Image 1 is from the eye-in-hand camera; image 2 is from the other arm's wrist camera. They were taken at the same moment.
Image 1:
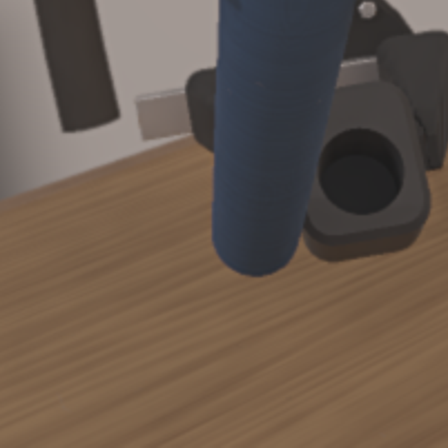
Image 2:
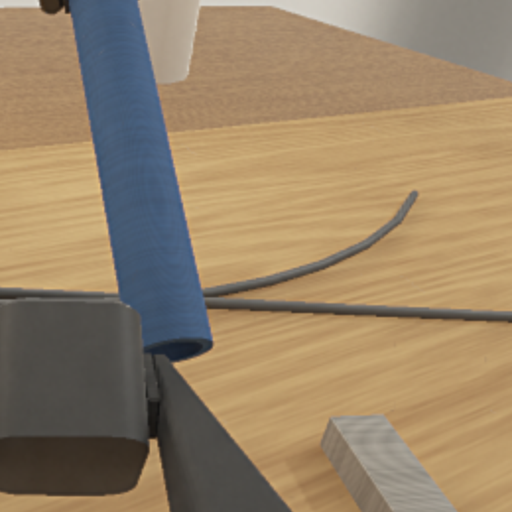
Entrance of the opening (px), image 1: [360, 170]
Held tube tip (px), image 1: [255, 232]
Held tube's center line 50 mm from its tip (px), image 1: [268, 133]
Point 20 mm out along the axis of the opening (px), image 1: [363, 148]
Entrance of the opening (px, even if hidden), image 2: [62, 343]
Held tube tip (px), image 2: [171, 352]
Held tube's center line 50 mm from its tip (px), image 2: [134, 160]
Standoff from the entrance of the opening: 0.0031 m
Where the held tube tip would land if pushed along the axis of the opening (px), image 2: [173, 364]
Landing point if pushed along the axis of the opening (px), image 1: [256, 234]
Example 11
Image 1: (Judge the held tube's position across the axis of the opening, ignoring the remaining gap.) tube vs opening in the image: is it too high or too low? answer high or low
low
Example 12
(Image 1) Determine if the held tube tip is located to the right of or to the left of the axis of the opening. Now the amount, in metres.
Left, 0.0225 m
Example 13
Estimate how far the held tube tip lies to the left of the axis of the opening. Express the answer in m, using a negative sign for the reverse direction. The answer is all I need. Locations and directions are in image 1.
0.0225
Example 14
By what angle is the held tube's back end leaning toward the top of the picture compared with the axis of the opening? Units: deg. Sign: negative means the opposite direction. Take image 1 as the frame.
10
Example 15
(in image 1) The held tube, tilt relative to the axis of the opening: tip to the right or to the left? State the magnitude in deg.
Left, 6 degrees
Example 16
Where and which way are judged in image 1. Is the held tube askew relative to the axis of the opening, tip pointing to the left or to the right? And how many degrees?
Left, 6 degrees
